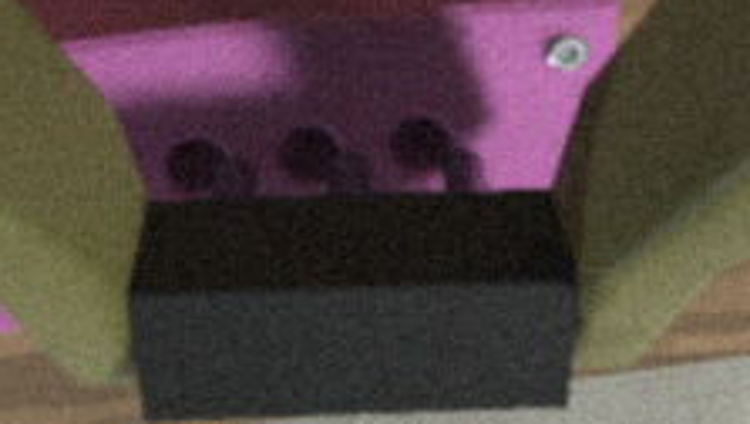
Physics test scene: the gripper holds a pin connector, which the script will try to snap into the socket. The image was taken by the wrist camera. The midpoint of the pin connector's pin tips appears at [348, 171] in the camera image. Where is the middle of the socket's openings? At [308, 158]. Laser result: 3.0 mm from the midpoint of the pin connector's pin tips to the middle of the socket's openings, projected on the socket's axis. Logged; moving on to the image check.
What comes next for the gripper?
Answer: Swing the pin connector's tail end 2.9° right and 3.0° away from the camera, pivoting on its leading end. Roll it 2.2° counterclockwise, as seen from its tail end. Shift the pin connector 4.1 mm left. Then push it straight in.

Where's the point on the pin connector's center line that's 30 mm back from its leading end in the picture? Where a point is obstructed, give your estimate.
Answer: [353, 325]

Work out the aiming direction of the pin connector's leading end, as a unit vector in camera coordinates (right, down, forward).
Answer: [-0.07, -0.64, 0.77]

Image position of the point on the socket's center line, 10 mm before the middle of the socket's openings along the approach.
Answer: [313, 205]

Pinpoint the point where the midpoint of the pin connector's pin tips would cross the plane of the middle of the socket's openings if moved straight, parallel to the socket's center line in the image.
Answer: [347, 157]
